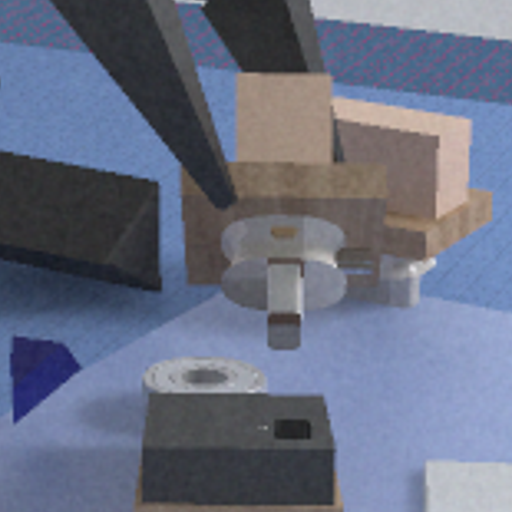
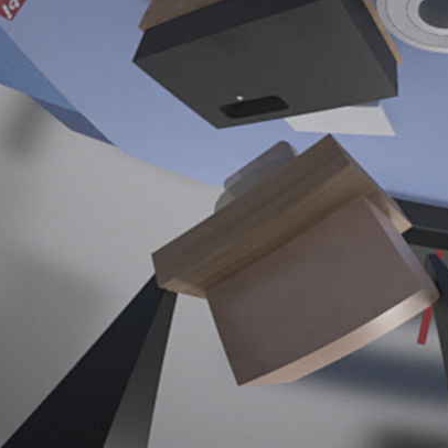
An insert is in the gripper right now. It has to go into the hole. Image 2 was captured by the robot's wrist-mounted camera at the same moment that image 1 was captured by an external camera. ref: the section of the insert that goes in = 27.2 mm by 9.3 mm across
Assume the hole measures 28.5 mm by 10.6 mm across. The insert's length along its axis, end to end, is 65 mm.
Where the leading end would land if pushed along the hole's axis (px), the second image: (269,101)
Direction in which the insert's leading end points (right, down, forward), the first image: [0.04, 0.96, -0.28]

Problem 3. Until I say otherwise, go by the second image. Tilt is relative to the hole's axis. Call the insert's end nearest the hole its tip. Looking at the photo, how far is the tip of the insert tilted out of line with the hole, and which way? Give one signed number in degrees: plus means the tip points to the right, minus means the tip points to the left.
-25°

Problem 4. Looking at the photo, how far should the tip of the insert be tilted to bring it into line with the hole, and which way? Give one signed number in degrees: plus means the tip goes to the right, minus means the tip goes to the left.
25°
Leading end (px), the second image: (258,166)
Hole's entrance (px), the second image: (252,108)

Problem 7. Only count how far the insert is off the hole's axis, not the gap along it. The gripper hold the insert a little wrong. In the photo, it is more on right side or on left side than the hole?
Right side

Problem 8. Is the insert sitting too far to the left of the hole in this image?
No
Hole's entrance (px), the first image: (292,429)
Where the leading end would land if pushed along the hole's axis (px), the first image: (283,423)

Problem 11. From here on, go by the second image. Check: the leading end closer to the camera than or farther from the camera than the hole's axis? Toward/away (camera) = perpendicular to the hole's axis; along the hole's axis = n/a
Closer

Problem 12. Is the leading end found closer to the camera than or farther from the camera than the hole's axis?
Closer
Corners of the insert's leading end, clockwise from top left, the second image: (221,182), (282,138), (296,149), (236,191)

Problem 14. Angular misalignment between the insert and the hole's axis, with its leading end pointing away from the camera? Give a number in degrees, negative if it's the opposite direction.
21

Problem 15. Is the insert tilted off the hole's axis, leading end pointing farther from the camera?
Yes
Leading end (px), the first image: (284,331)
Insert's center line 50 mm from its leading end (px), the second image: (321,298)

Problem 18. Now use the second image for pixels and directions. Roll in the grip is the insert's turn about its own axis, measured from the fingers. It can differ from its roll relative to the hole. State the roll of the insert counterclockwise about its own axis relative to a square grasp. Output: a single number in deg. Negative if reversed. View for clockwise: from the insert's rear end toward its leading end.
30
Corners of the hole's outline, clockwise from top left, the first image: (272,419), (310,419), (314,440), (274,439)
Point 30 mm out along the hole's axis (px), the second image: (238,182)
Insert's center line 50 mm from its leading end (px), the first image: (283,167)

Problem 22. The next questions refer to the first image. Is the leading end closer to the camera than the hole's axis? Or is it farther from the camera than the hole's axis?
Farther
